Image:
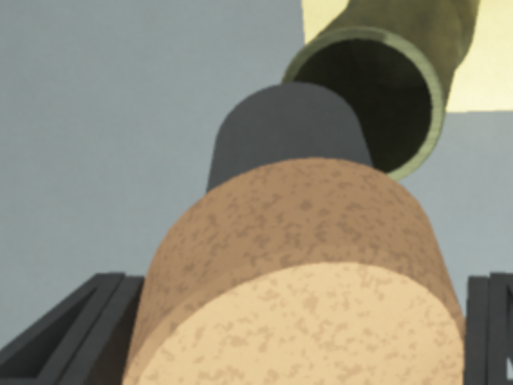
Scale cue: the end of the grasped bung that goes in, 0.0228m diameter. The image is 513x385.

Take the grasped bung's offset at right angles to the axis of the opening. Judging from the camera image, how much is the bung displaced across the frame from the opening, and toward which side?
9.7 mm toward the left
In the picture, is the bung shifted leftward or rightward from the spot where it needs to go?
It's shifted leftward.
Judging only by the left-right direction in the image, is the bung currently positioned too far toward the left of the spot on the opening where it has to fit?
Yes
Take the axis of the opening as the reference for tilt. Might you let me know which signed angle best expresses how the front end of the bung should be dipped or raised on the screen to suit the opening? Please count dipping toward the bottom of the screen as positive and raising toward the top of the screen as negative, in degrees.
+8°
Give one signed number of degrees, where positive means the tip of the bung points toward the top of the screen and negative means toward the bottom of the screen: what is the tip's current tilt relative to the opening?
8
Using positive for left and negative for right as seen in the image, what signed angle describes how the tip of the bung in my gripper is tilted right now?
18°
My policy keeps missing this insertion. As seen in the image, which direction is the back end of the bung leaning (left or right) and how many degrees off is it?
Right, 18 degrees
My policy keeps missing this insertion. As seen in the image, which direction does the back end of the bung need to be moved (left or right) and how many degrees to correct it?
Left, 18 degrees
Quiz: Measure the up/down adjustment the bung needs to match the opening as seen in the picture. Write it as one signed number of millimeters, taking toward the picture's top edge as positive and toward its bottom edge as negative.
+4.1 mm
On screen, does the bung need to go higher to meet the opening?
Yes
